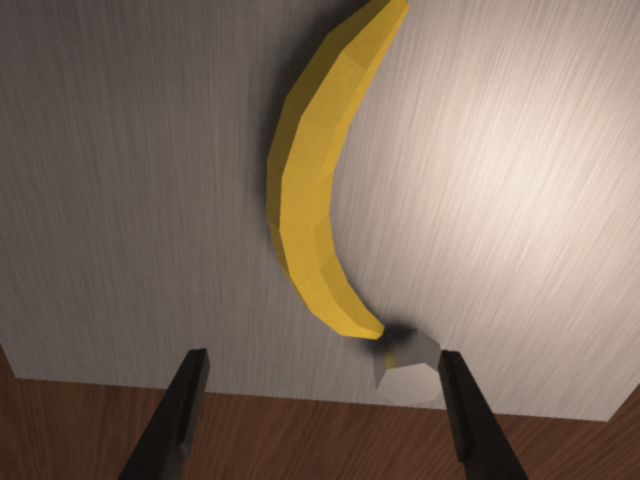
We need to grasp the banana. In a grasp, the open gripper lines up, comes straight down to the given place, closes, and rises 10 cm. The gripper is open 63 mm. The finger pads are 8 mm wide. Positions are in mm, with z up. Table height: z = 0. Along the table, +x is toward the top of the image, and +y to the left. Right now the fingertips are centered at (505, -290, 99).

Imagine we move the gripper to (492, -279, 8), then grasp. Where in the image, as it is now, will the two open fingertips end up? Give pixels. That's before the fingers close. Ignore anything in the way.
(227, 211) and (372, 211)

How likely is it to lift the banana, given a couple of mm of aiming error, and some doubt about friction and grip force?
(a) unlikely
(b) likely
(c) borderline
b

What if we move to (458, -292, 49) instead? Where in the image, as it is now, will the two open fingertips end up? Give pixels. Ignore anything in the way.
(252, 334) and (404, 335)

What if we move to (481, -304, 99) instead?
(264, 408) and (471, 409)
